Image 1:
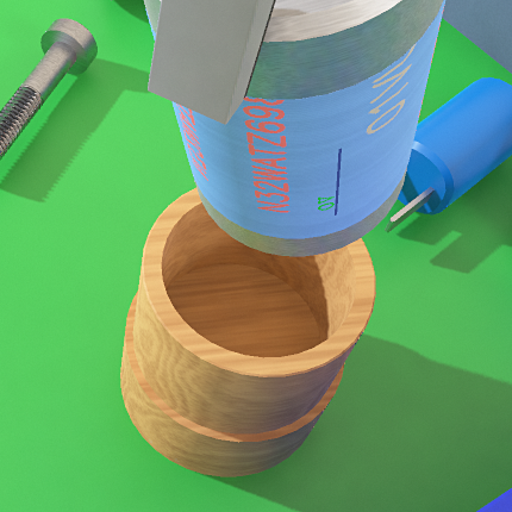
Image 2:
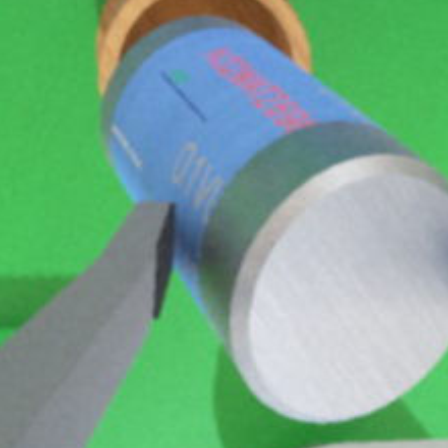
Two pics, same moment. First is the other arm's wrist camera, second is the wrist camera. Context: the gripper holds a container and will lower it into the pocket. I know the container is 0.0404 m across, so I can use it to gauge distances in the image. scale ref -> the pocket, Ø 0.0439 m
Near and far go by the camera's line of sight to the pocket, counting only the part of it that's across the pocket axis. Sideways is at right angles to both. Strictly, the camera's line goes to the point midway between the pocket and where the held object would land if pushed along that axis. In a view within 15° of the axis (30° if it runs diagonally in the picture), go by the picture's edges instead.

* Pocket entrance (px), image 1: (258, 269)
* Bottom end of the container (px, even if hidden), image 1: (297, 164)
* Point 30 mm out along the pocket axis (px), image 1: (285, 192)
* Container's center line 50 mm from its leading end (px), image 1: (292, 19)
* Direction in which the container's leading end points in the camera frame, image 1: [0.26, 0.32, 0.91]
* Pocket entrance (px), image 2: (206, 71)
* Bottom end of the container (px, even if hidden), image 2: (190, 105)
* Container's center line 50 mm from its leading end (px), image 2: (287, 209)
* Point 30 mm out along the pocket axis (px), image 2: (215, 100)
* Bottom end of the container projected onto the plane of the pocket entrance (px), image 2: (184, 72)
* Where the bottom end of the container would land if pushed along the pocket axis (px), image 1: (266, 251)
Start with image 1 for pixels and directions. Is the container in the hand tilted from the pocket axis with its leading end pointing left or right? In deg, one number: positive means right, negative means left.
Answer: 9
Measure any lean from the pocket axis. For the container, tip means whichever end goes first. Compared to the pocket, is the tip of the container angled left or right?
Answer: Right.
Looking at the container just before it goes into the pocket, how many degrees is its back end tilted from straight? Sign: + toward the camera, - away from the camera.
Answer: +16°
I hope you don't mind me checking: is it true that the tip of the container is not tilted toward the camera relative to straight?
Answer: Yes
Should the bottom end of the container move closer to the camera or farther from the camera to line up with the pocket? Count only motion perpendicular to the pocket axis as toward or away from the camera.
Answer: Closer
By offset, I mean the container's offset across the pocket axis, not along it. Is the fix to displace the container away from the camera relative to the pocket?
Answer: No
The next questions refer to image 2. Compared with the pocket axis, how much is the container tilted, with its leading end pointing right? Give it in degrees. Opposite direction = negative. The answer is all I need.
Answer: -16
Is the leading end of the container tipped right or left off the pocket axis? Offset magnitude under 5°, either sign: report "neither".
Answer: Left
